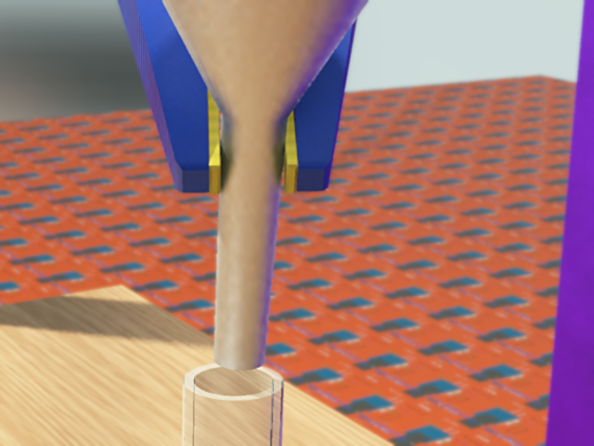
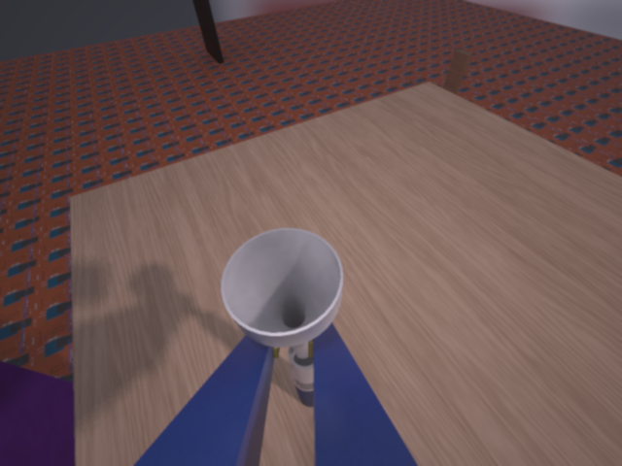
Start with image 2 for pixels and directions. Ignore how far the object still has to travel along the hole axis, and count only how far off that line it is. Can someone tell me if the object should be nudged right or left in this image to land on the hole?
It should be nudged right.
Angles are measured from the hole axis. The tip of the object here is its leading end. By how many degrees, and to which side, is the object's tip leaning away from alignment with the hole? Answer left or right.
2.1 degrees, right
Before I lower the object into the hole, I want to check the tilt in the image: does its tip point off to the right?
Yes
